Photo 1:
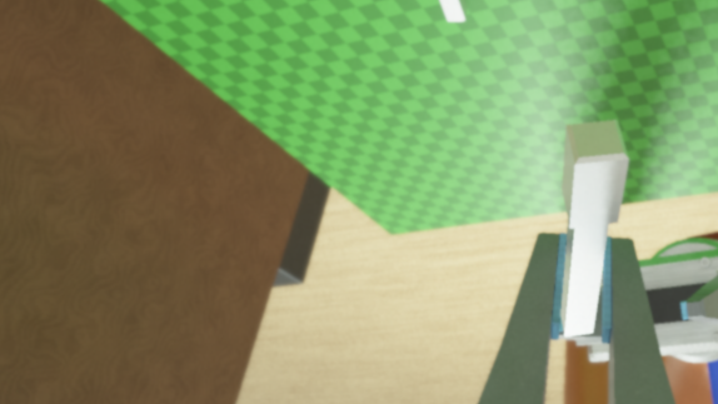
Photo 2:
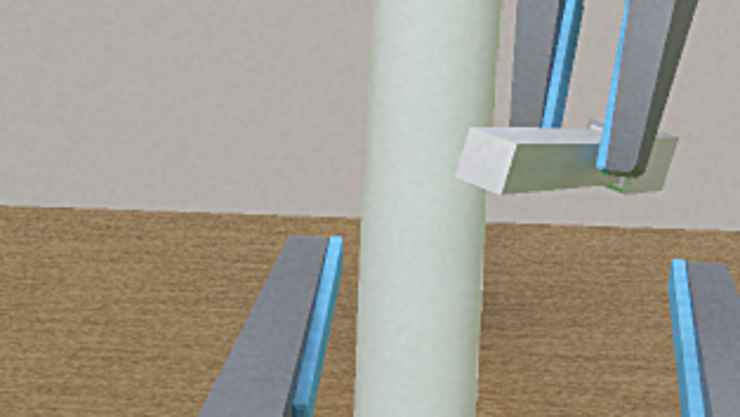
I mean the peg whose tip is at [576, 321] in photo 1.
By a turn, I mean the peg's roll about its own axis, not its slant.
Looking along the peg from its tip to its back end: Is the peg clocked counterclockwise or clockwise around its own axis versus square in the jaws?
Clockwise
